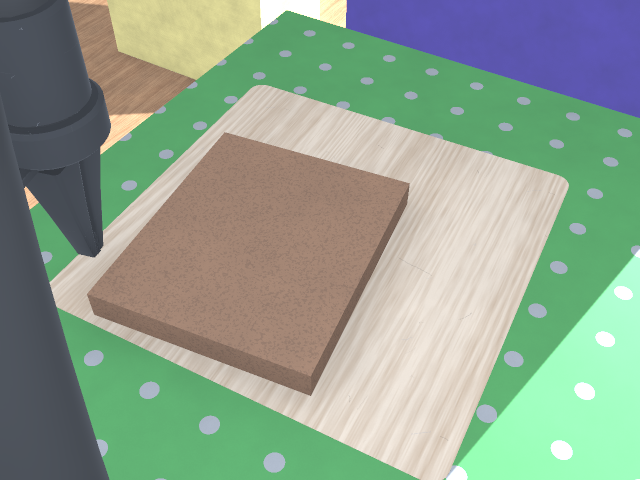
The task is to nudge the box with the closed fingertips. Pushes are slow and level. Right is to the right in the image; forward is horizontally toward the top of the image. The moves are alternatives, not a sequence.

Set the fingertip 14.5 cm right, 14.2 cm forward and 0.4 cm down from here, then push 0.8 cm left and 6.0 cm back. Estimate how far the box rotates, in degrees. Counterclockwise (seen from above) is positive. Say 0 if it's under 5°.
0

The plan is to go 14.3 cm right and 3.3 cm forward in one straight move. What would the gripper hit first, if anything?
The box

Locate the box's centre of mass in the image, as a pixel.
(261, 244)

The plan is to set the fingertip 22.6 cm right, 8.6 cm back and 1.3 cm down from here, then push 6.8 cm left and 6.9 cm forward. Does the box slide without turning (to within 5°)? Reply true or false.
true

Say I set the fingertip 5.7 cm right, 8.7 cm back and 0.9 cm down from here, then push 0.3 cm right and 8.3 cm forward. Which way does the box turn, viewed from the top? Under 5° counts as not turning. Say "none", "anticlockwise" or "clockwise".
clockwise

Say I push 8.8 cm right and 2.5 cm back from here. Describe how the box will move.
It slides, and turns counterclockwise by about 20° (seen from above).

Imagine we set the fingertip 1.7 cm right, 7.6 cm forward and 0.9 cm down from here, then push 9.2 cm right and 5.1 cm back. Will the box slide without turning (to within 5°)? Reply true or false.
true

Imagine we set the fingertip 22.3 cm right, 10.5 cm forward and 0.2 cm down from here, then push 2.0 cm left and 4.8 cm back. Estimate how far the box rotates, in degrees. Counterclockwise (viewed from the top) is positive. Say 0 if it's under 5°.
-7

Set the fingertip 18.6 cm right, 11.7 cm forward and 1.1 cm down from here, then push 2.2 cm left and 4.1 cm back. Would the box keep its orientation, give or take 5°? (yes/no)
yes

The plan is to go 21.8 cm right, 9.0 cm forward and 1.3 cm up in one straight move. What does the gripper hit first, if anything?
The box
